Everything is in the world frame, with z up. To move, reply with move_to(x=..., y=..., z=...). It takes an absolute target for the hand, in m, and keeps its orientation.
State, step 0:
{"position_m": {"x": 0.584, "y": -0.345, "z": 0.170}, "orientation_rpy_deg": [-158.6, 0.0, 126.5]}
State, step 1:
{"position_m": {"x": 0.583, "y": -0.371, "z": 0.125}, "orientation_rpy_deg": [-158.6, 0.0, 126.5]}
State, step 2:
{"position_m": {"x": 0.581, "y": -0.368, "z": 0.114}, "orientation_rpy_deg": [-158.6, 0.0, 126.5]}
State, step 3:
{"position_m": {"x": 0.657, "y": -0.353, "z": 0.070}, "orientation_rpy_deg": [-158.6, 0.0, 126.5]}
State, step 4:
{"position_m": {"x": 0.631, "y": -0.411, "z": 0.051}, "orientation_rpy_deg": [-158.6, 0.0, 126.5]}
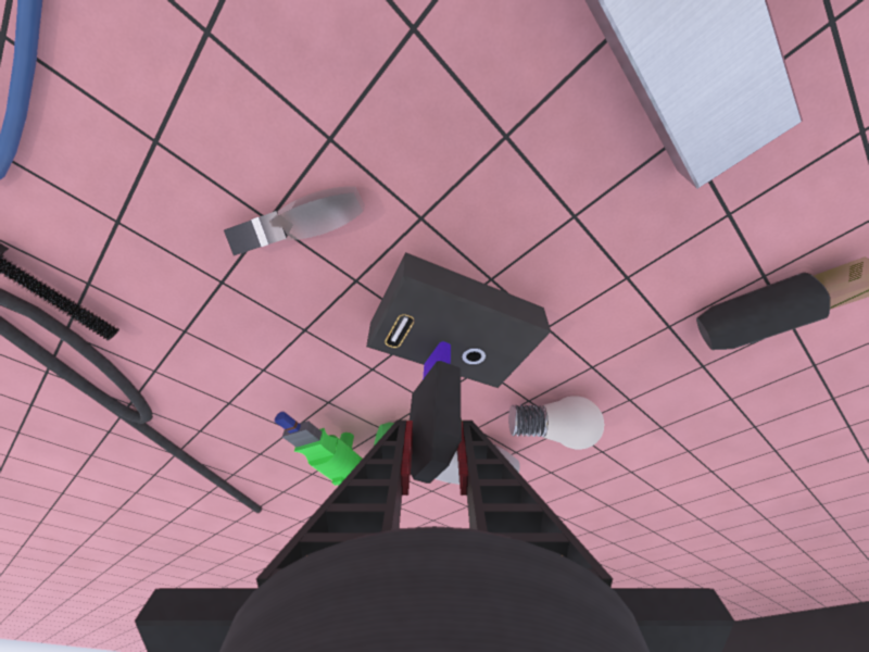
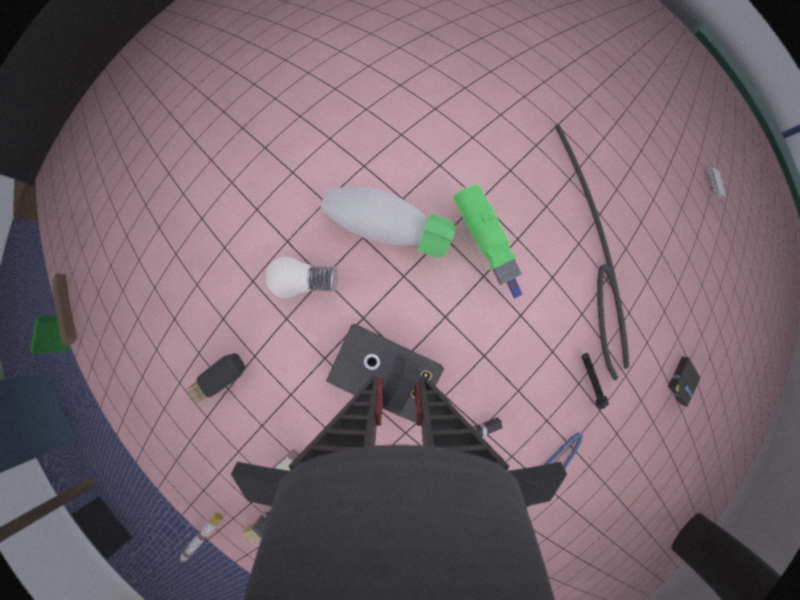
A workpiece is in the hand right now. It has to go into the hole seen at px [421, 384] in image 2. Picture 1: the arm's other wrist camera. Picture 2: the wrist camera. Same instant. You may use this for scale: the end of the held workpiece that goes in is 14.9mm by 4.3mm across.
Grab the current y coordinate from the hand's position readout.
-0.411

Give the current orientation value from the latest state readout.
[-158.6, 0.0, 126.5]

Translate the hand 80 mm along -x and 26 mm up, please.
move_to(x=0.551, y=-0.411, z=0.077)
